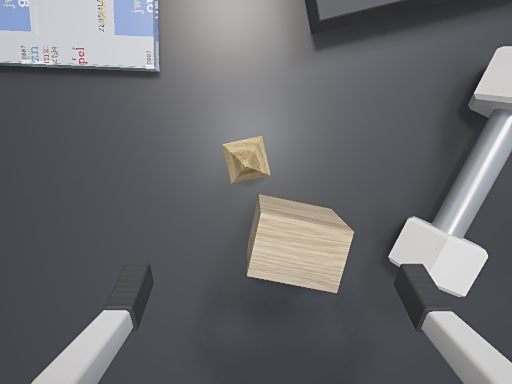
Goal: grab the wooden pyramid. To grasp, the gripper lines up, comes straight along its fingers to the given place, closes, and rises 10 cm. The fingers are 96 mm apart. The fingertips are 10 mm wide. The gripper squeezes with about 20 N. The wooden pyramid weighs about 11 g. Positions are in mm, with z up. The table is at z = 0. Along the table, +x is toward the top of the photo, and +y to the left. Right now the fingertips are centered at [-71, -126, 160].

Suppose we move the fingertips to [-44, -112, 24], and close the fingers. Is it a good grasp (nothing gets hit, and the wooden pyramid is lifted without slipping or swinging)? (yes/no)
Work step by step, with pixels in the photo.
Open fingertips: [184, 165] and [305, 167]
Their height above the table: 24 mm
Way in: clear.
The fingers overlap it by 15 mm from their tips.
Width at the pads: 18 mm
Once gripped, the pads press on it about 25° from head-on.
Weight: about 11 g
Center of mass: [246, 161]
The pads can hold that.
Answer: yes
